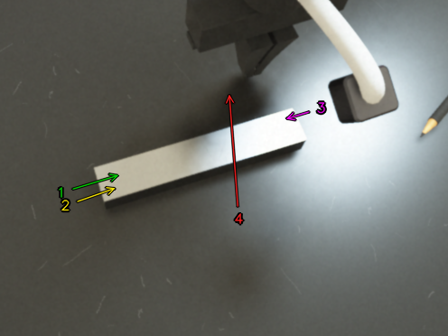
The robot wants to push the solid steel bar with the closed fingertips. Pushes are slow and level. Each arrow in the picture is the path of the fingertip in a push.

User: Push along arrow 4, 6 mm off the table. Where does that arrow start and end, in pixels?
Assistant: From (237, 206) to (229, 95)

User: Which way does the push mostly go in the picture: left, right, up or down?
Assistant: up

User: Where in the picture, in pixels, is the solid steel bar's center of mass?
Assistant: (201, 158)

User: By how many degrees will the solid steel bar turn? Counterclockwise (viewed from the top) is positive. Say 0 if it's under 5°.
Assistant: 40
